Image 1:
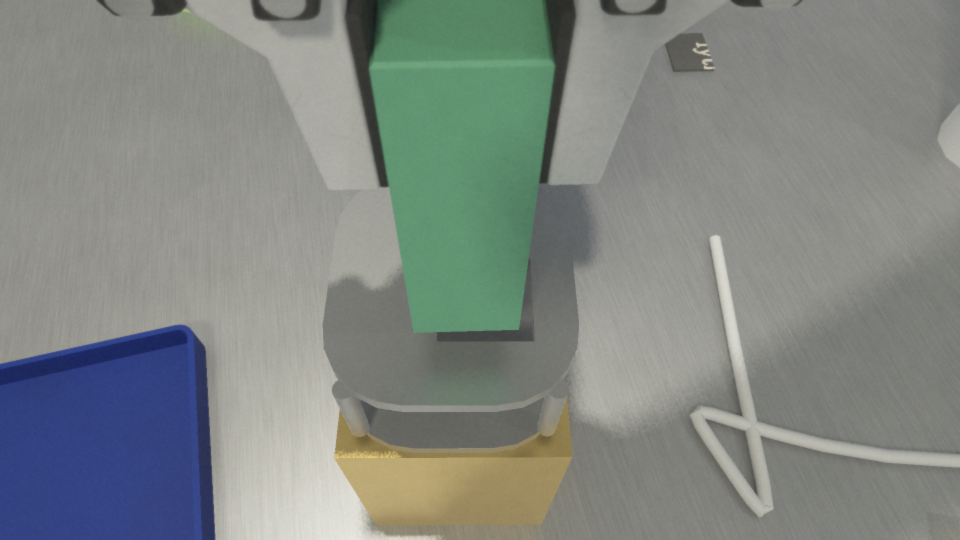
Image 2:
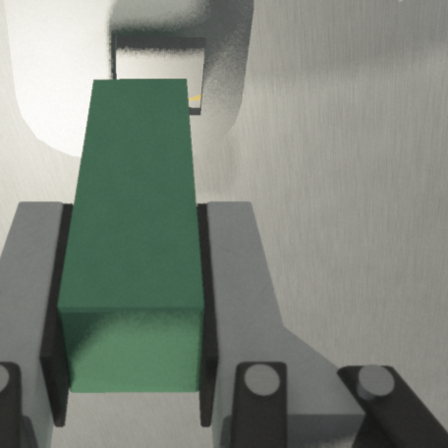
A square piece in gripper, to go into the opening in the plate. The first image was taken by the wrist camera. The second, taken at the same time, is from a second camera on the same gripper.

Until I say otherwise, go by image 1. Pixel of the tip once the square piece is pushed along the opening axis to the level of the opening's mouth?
(465, 314)

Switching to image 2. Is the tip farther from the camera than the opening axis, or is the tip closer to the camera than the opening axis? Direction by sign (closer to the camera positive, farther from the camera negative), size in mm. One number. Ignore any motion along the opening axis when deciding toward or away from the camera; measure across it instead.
-4

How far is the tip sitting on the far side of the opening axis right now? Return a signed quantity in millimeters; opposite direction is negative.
4

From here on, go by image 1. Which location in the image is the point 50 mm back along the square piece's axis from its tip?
(462, 120)

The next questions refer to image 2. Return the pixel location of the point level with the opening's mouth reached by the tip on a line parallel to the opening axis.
(141, 91)

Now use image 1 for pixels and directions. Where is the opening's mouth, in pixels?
(484, 298)

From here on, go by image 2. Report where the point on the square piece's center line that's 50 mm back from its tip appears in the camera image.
(135, 263)

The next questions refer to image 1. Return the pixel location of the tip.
(465, 287)

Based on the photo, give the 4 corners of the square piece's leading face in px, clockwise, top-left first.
(417, 248), (509, 246), (515, 328), (416, 331)

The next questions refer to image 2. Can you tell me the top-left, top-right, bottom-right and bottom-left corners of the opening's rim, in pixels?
(115, 35), (207, 37), (200, 115), (116, 113)

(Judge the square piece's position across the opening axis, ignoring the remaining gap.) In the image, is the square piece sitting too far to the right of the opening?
No

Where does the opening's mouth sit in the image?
(159, 77)

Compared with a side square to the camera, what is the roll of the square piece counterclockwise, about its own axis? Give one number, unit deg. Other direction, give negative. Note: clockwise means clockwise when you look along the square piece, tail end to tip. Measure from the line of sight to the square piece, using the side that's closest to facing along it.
3

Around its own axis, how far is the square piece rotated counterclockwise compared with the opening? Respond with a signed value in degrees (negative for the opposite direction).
2

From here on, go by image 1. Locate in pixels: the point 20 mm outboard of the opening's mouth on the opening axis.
(486, 251)

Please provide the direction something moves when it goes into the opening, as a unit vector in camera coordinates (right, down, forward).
[-0.01, 0.54, 0.84]

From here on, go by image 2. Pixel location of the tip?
(140, 117)

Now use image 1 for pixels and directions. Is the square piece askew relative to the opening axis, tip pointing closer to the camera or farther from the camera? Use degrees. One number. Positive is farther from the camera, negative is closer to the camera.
0

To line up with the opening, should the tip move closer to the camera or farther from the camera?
Farther

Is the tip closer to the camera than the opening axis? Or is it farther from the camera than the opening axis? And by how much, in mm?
Closer, 4 mm
